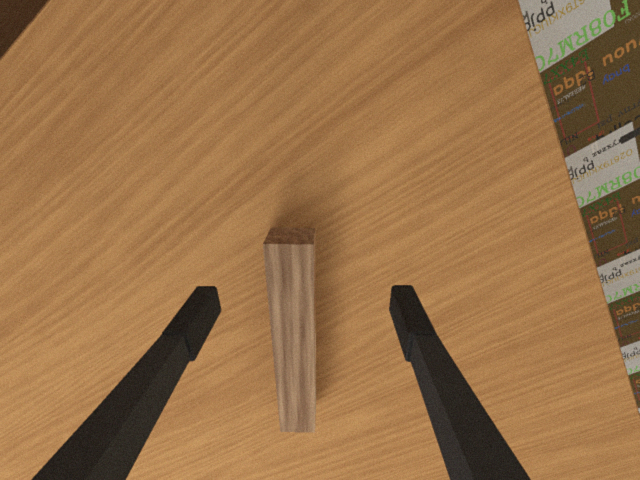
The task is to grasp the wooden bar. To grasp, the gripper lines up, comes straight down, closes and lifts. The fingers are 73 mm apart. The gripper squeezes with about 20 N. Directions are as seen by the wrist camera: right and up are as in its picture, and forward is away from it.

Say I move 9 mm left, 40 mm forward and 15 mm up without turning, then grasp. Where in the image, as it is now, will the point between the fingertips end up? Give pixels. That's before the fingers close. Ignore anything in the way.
(291, 257)

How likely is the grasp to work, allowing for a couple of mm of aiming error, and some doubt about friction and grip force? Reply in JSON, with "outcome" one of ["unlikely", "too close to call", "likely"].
{"outcome": "likely"}
